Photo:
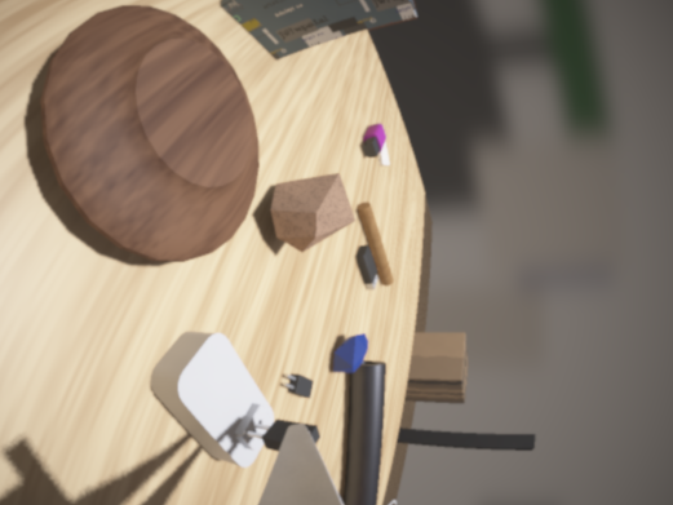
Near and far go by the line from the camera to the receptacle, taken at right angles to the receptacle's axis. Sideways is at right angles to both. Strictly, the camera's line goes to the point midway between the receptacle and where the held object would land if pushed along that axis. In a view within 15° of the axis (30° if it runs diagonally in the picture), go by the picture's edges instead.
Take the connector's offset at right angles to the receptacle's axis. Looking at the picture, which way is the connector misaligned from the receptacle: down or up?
Down

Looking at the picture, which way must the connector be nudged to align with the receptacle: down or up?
Up

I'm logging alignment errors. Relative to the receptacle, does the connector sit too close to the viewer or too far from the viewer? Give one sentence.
It sits too close to the viewer.

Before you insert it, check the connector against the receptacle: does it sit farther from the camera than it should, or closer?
Closer
